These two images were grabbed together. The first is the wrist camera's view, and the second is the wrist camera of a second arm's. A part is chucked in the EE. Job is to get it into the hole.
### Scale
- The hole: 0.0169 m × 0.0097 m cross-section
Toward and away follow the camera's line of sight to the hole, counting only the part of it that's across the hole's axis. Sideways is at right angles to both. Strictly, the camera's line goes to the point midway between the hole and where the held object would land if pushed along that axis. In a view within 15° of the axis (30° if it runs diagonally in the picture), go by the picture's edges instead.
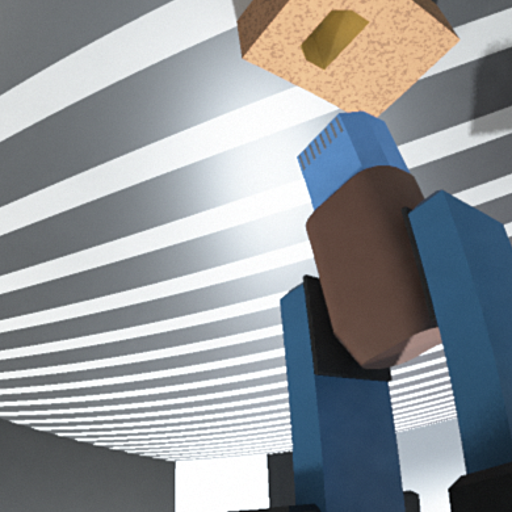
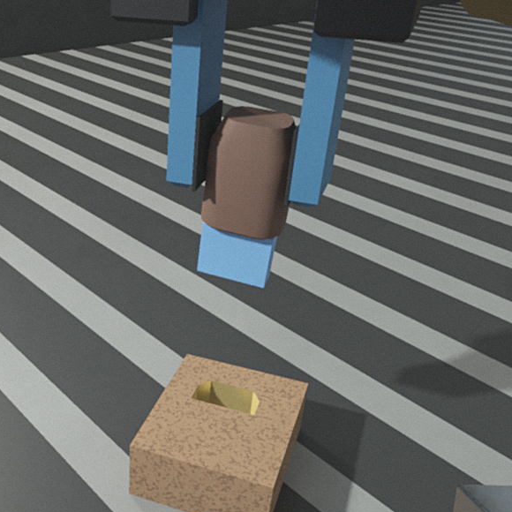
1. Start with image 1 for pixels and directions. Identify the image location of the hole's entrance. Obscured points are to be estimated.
(331, 37)
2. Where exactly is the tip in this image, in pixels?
(335, 142)
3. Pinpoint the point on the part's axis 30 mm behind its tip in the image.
(391, 293)
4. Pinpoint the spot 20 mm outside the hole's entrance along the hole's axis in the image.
(352, 95)
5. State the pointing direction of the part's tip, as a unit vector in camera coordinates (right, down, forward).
[-0.10, -0.77, 0.63]
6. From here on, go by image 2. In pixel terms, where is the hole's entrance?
(227, 395)
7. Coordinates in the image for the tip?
(235, 270)
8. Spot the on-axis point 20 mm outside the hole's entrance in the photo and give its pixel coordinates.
(234, 331)
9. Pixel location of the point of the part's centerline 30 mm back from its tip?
(253, 156)
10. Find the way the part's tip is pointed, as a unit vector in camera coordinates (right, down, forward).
[-0.04, 0.80, 0.60]
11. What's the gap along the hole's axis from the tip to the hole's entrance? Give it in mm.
33.7 mm
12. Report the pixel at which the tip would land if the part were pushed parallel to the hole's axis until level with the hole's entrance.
(223, 380)
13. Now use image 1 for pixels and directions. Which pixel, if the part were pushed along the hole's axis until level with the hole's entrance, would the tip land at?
(303, 33)
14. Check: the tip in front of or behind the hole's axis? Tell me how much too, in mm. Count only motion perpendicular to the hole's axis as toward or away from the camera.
in front, 3.5 mm
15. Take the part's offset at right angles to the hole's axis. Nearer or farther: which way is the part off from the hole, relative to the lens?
Nearer
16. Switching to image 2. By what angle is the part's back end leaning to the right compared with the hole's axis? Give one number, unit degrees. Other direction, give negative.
3
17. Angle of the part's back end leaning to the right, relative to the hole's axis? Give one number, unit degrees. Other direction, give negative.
3
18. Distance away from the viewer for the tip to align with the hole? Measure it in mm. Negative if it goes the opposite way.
-6.6
